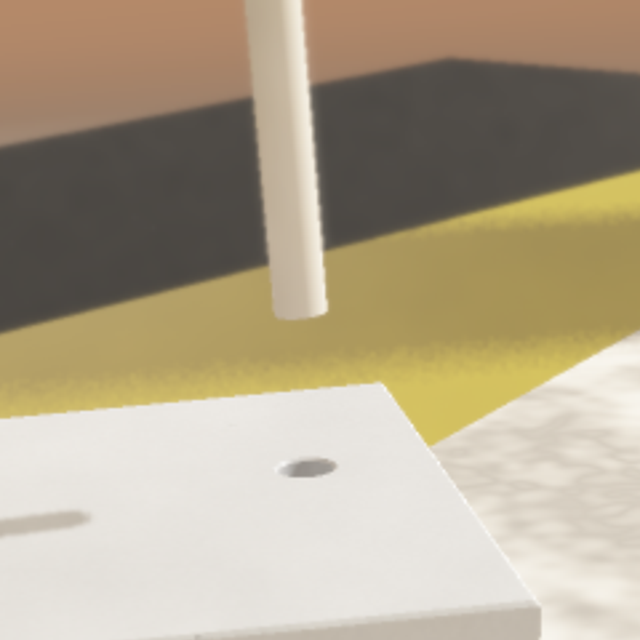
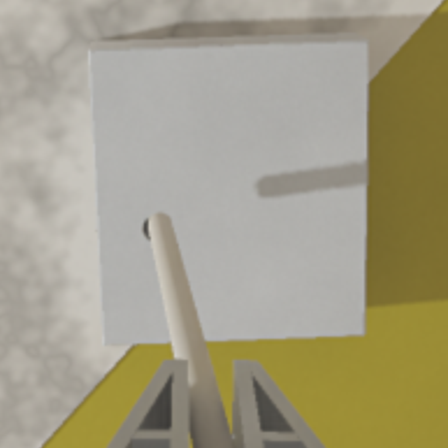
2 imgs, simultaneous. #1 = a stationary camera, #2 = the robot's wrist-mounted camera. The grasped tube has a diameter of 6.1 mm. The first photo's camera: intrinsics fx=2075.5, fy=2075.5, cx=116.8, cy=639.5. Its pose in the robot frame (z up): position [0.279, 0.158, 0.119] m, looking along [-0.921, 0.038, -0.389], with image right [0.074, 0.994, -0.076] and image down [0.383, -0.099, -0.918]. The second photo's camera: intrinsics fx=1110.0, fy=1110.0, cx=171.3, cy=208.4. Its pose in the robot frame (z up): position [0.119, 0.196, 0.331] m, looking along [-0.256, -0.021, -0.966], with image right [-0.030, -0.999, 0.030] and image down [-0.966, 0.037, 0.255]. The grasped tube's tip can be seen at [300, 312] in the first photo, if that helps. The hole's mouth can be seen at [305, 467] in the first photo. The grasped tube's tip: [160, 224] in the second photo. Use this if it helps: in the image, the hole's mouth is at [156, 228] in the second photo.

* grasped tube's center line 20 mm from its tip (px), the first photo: [285, 139]
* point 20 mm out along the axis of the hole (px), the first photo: [298, 309]
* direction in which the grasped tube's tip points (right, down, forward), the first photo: [0.12, 0.91, 0.39]
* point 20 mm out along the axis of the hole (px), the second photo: [157, 249]
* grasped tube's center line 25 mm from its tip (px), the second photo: [167, 252]
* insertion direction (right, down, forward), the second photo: [-0.03, -0.26, 0.97]
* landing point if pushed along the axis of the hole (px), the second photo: [158, 202]
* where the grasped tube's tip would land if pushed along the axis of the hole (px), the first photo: [308, 486]
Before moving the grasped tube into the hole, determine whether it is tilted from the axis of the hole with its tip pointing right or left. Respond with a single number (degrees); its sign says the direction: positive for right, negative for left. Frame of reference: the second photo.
-3
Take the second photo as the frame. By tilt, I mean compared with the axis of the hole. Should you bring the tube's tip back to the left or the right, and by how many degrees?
The right, 3°
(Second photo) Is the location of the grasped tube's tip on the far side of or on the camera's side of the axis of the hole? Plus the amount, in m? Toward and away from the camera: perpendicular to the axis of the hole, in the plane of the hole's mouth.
camera's side, 0.0073 m
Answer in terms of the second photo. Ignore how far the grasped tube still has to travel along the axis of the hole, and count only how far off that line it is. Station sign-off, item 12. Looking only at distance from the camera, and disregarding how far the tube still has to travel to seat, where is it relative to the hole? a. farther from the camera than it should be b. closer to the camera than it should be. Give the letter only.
b
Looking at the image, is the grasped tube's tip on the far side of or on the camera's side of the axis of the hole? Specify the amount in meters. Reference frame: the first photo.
camera's side, 0.0073 m
